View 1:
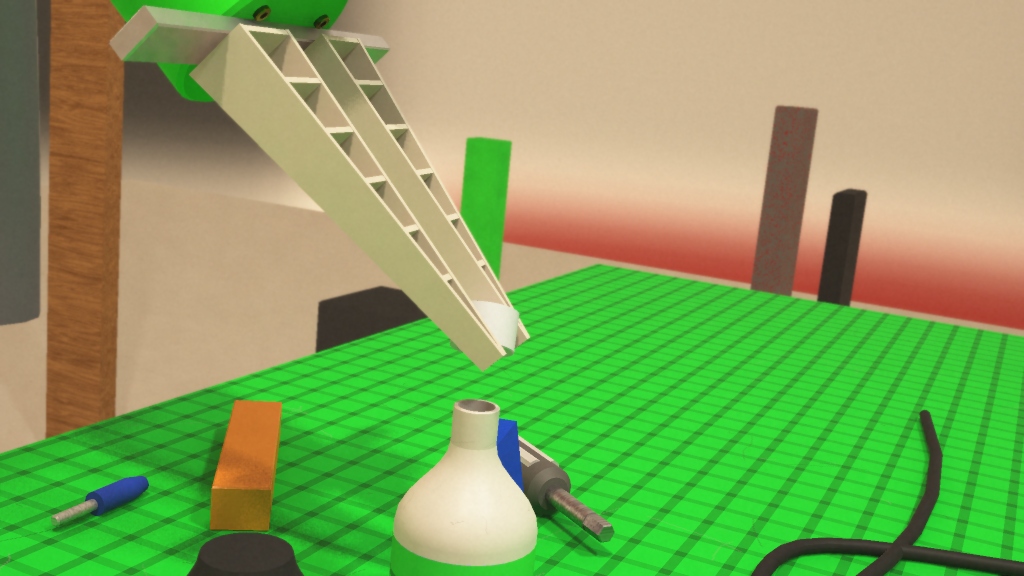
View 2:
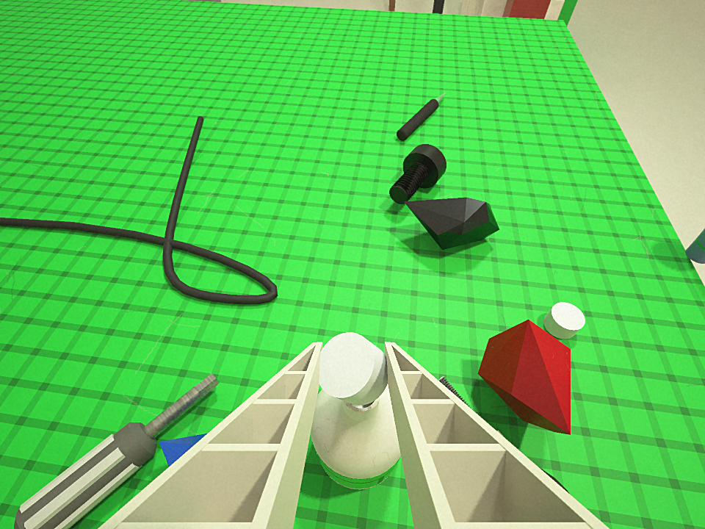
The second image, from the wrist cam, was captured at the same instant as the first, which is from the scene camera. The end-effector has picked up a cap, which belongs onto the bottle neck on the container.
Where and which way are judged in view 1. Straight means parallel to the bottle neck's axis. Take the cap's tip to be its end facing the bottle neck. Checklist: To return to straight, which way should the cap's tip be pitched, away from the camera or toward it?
The tip should be pitched 27° away from the camera.

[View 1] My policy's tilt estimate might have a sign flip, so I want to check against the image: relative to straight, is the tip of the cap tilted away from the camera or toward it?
The tip is tilted toward the camera.

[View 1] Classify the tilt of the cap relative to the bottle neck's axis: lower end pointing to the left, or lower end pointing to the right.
Left
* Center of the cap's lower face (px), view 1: x=481, y=349
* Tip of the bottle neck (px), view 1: x=476, y=405
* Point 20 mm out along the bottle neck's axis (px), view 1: x=483, y=336
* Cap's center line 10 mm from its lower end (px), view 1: x=486, y=314
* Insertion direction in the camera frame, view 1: [-0.09, 0.98, 0.19]
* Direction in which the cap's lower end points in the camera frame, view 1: [-0.13, 0.95, -0.28]
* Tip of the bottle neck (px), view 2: x=361, y=391
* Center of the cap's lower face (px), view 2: x=362, y=373
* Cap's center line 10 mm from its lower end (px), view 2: x=346, y=365
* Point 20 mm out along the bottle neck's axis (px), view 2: x=362, y=368
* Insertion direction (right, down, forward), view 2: [0.00, 0.61, 0.79]
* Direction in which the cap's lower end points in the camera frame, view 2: [0.45, 0.47, 0.76]
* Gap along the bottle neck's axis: 0.0162 m
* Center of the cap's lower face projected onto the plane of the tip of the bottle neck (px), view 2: x=361, y=392
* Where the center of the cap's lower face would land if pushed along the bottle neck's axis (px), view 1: x=476, y=405

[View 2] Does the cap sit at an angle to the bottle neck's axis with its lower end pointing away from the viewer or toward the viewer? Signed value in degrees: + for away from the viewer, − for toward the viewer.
8

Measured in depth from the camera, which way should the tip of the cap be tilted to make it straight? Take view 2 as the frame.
Toward the camera
